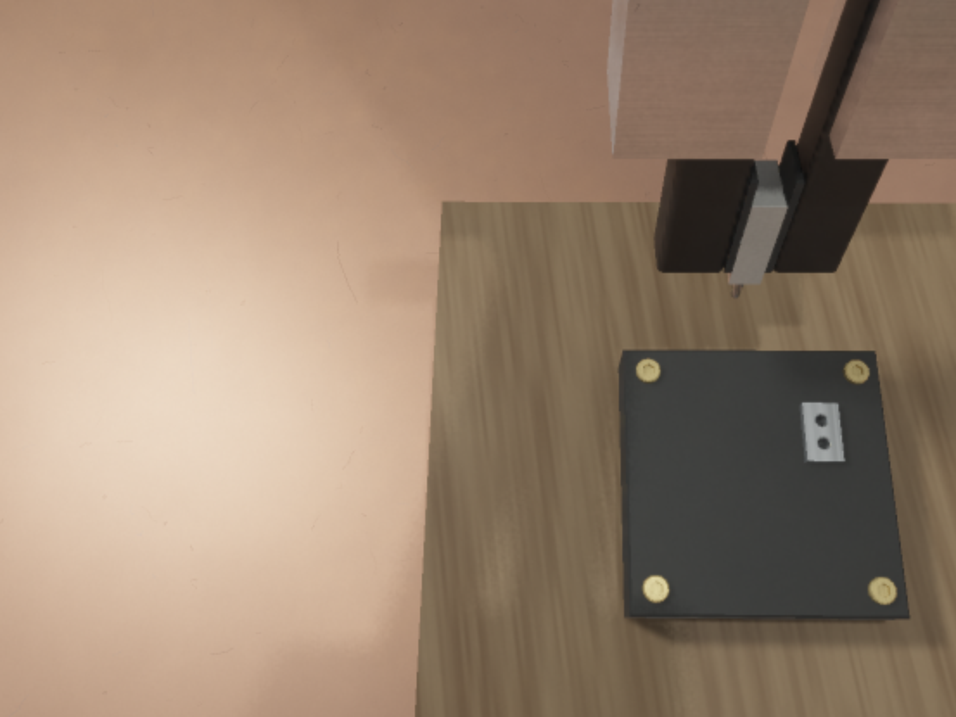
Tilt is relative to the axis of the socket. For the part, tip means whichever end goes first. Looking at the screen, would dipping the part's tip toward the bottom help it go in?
No
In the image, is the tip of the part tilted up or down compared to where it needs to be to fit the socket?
down
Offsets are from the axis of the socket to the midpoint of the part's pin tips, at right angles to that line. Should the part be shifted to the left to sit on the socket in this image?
No
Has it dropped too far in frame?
No
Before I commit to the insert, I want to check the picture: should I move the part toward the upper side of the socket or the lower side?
Move it toward the lower side in the picture.
